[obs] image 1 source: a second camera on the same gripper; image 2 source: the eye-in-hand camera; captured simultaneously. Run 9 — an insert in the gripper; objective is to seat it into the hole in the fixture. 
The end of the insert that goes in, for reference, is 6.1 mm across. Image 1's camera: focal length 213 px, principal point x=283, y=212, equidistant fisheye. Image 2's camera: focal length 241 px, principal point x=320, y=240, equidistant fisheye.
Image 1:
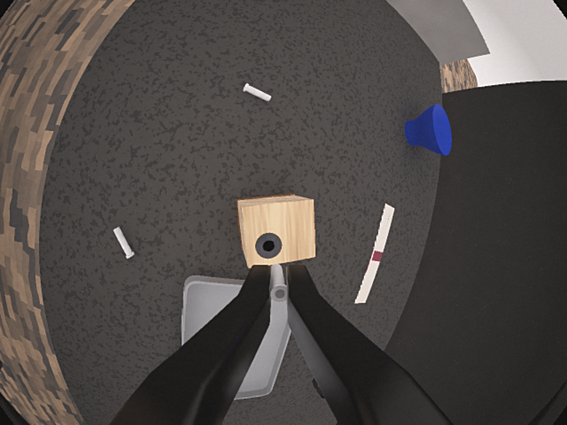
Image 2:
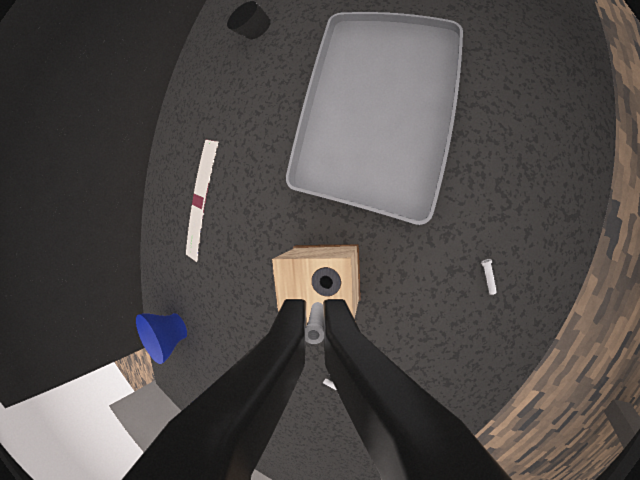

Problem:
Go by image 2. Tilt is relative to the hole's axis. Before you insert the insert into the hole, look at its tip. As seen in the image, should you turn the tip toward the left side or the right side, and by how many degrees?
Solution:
The right side, 10 degrees
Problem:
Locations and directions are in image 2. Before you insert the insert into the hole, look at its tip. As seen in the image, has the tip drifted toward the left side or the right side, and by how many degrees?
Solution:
The left side, 10 degrees
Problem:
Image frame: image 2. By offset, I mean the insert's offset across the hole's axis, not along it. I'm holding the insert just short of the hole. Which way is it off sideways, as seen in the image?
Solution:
Right.
